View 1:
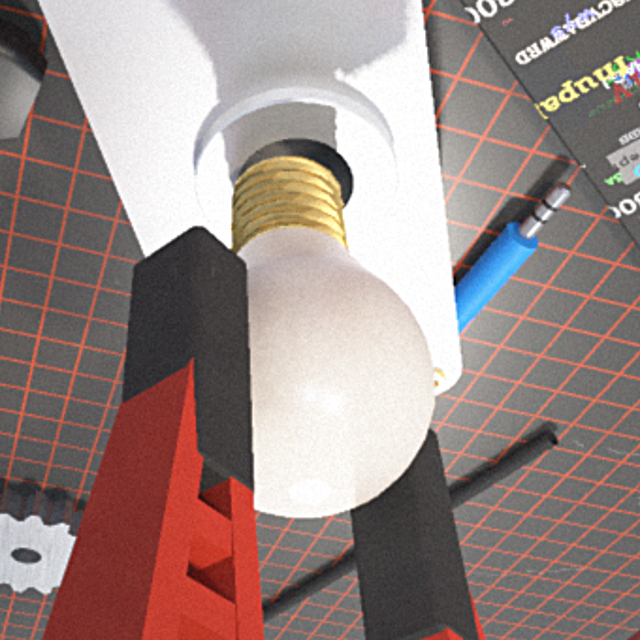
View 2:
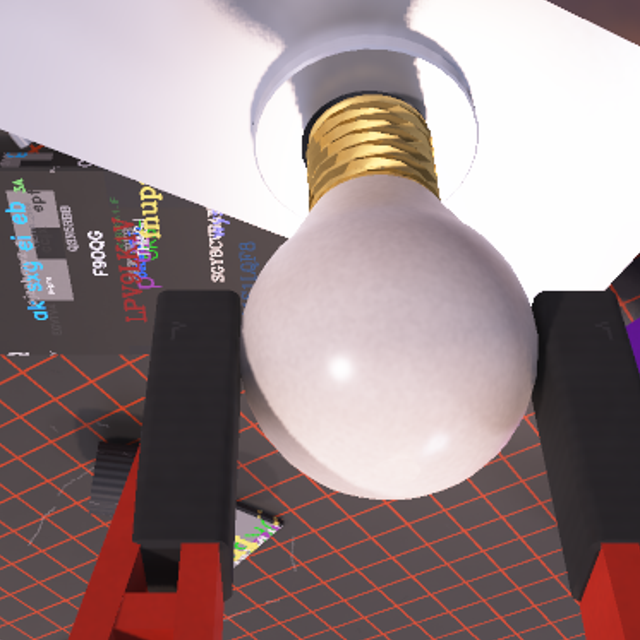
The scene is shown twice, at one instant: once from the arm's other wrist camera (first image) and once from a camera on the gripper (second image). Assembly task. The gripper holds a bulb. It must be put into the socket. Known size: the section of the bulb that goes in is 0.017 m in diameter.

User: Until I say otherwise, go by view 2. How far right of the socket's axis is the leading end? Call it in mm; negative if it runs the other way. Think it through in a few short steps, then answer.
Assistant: Leading end at (369, 143), socket at (365, 146)
Gap along the axis ≈ 1.9 mm
Pushed straight in, it lands at (368, 135)
Its miss has a component of 3.7 px right
Scale that way ≈ 7.41 px/mm
Offset = 3.7 / 7.41 = 0.5 mm
=> +0.5
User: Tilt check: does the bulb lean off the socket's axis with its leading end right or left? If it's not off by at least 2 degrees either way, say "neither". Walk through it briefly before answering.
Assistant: Leading end at (369, 143)
50 mm back along its center line: (394, 447)
If it were straight, that would be at (398, 430)
The difference has a component of 4.8 px left
At about 10.04 px/mm, that's 4.8 / 10.04 = 0.5 mm
Its tail end leans asin(0.5 / 50) = 1° that way, so its leading end points right
=> neither
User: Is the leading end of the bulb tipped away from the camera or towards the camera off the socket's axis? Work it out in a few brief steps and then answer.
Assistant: Leading end at (369, 143)
50 mm back along its center line: (394, 447)
If it were straight, that would be at (398, 430)
The difference has a component of 17.1 px away from the camera
At about 6.43 px/mm, that's 17.1 / 6.43 = 2.7 mm
Its tail end leans asin(2.7 / 50) = 3° that way, so its leading end points towards the camera
=> Towards
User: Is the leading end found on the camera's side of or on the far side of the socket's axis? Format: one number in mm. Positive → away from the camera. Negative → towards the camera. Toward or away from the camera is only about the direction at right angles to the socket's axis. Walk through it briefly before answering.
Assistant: View 2: leading end at (369, 143), socket at (365, 146)
View 1: leading end at (285, 199), socket at (295, 186)
Let g be the gap along the axis, d the offset away from view 2's camera, and s the offset to the right in view 2
s ≈ 0.5 mm
In view 2 it looks -0.4 mm out along the axis: 0.57 g + 0.82 d = -0.4
In view 1 it looks 1.9 mm out along the axis: 0.63 g - 0.54 d - 0.57 s = 1.9
Solving: g = 1.9 mm, d = -1.8 mm
=> -1.8
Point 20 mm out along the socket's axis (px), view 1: (298, 279)
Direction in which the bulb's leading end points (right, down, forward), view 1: [0.00, -0.71, 0.71]
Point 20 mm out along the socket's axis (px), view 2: (374, 240)
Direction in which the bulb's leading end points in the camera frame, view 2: [0.00, -0.71, 0.71]
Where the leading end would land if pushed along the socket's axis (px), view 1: (285, 191)
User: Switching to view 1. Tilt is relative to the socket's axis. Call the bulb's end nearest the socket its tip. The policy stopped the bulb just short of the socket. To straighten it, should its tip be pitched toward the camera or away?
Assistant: Its tip should be pitched toward the camera.
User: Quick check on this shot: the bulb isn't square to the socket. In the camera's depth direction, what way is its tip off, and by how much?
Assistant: Away from the camera, 2°
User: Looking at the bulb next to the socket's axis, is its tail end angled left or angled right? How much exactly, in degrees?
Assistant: Right, 3 degrees
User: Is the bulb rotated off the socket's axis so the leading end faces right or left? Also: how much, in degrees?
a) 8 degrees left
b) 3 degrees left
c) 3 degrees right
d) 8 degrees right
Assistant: b
